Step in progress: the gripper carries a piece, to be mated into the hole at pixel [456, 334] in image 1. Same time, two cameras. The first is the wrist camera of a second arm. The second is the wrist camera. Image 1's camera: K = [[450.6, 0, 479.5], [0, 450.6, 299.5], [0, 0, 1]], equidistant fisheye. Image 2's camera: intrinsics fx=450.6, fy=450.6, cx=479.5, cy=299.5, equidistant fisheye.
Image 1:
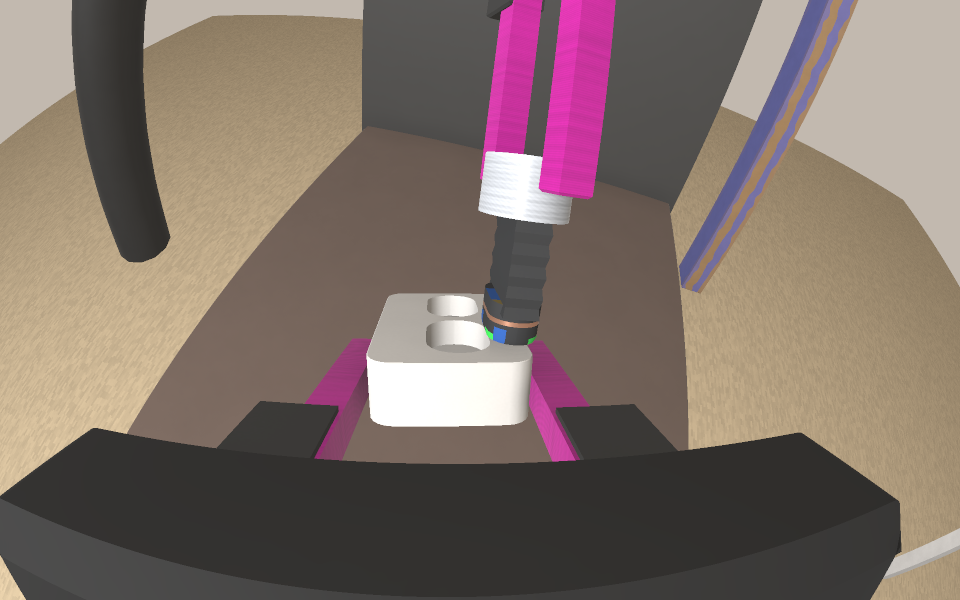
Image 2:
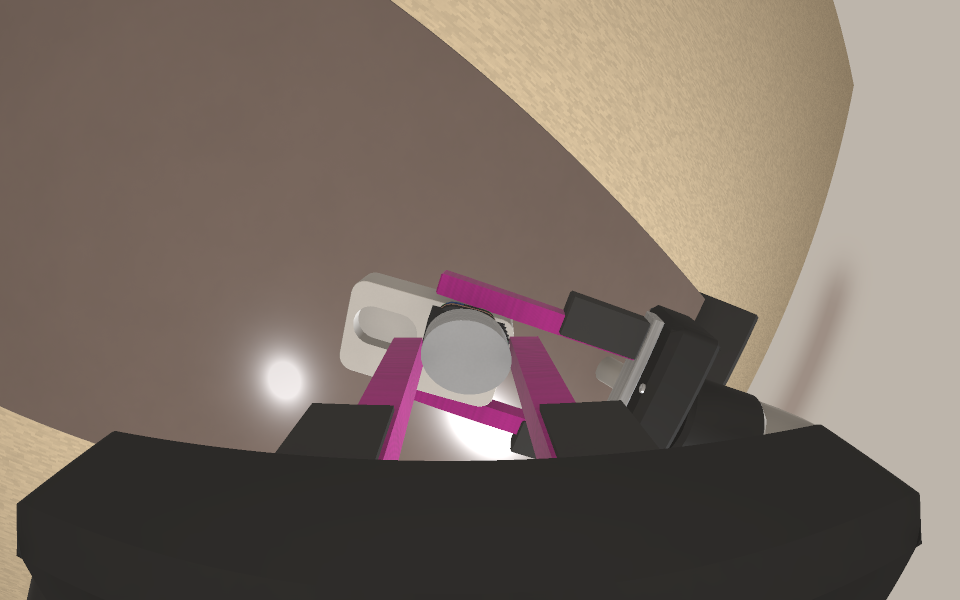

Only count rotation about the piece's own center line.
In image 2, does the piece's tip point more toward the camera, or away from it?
away

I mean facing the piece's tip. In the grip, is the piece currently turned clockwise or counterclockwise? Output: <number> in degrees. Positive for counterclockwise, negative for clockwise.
15
